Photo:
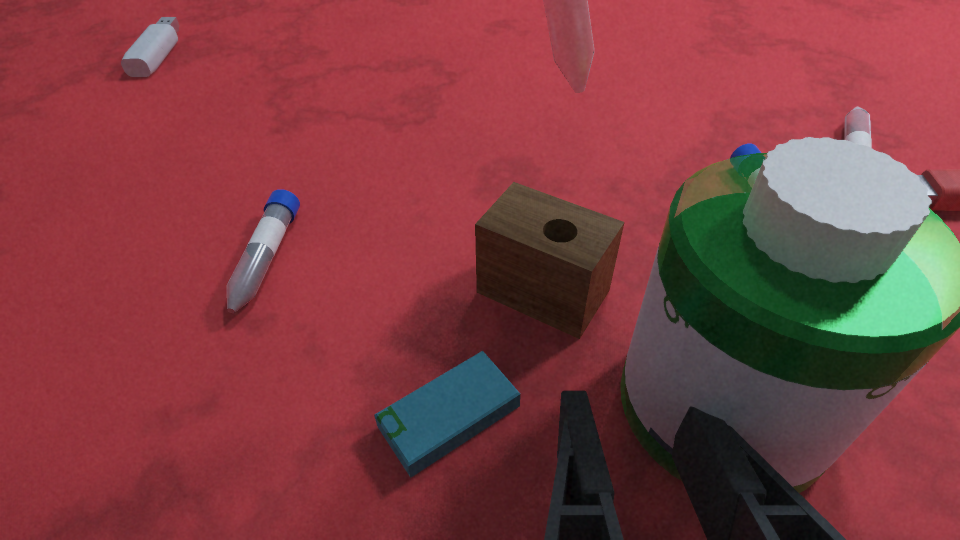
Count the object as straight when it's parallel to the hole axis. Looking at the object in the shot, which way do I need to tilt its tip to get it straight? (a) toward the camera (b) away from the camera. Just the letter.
b
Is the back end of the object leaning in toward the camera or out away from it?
away
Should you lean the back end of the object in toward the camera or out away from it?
toward
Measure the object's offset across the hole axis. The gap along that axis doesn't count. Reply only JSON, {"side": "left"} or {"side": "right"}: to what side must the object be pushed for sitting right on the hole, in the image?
{"side": "left"}
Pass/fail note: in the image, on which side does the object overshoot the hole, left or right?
Right
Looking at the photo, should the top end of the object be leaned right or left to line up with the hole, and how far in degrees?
Right, 15°
